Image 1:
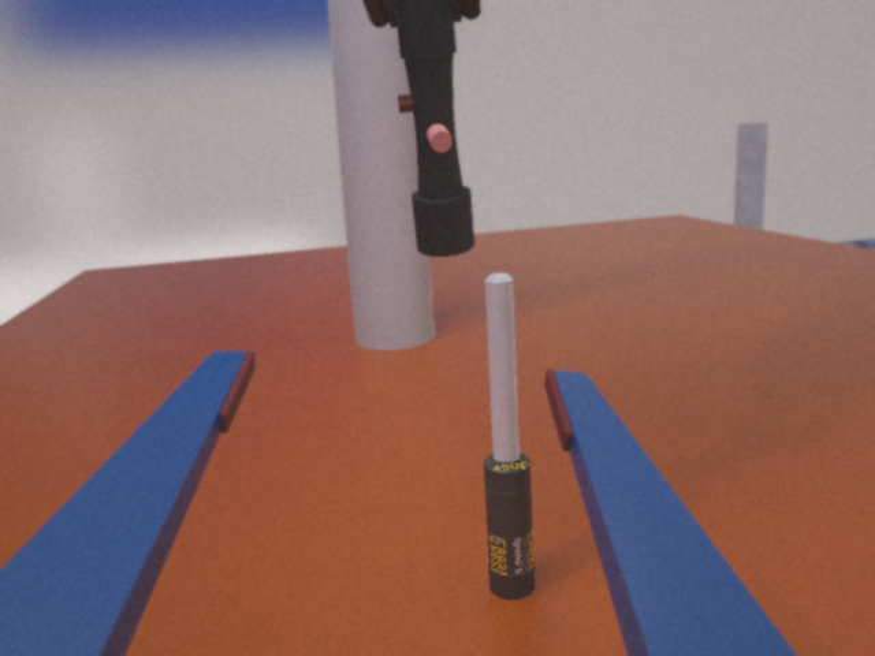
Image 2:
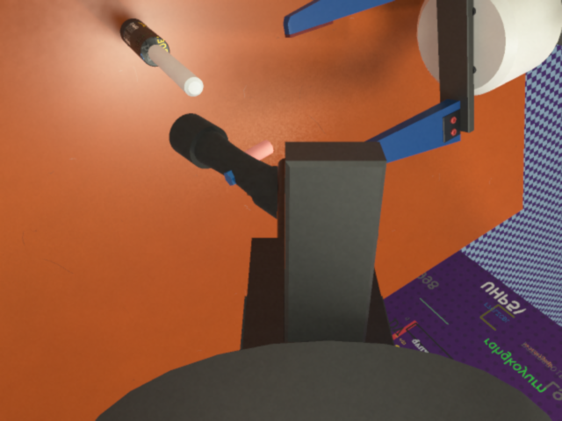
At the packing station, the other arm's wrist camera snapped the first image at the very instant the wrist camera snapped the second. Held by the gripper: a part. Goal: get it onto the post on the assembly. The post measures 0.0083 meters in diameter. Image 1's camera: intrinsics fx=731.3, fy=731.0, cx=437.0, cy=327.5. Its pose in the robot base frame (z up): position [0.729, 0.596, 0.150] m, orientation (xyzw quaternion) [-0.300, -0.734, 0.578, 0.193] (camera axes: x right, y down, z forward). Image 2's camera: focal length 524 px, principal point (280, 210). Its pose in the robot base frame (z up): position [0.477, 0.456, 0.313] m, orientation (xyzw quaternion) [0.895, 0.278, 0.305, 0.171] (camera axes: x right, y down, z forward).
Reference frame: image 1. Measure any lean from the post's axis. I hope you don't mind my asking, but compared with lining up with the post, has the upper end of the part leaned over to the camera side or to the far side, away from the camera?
Camera side

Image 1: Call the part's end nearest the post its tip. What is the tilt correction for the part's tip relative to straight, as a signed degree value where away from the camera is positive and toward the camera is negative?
-11.4°

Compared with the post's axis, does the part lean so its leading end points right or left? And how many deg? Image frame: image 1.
1.3° right

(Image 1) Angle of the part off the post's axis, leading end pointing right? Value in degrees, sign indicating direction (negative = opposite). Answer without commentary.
1.3

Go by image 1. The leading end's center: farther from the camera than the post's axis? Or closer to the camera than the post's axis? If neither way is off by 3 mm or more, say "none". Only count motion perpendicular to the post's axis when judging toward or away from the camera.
Farther

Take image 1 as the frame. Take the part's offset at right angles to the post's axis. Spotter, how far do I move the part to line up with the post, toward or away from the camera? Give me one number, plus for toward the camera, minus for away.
+8 mm

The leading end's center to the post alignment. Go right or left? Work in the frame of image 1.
Right

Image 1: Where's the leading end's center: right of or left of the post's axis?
Left
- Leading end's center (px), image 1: (446, 246)
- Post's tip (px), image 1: (498, 275)
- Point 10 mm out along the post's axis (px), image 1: (497, 242)
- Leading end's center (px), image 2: (188, 133)
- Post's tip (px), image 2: (194, 87)
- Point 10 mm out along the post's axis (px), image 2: (202, 95)
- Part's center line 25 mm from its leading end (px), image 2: (220, 155)
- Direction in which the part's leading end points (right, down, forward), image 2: [-0.62, -0.42, 0.66]
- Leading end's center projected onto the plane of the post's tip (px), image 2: (181, 126)
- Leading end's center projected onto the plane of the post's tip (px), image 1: (447, 272)

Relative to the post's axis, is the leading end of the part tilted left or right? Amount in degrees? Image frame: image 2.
11.5° left

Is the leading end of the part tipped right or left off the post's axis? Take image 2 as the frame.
Left

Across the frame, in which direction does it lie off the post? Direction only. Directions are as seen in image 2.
left
